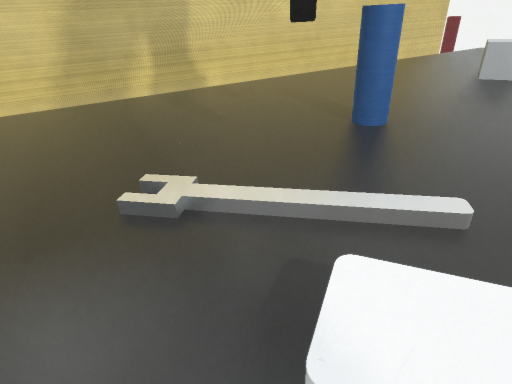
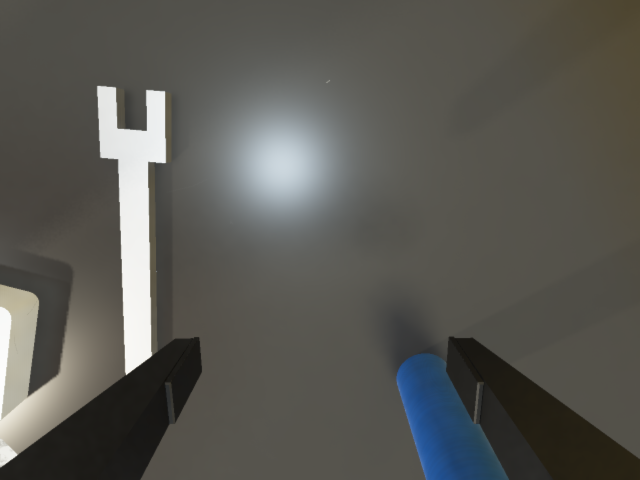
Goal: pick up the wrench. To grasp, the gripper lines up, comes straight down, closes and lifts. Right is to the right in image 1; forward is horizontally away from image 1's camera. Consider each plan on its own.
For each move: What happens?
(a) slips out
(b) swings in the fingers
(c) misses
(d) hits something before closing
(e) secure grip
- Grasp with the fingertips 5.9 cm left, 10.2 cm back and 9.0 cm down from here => e
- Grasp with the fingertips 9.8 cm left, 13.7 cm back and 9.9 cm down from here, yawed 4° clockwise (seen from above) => d
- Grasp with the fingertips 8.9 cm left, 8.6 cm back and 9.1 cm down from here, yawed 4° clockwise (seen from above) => e
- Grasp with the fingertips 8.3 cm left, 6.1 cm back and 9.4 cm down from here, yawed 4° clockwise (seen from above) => d
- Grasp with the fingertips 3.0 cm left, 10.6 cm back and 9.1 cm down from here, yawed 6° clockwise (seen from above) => e
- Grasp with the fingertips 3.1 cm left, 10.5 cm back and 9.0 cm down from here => e
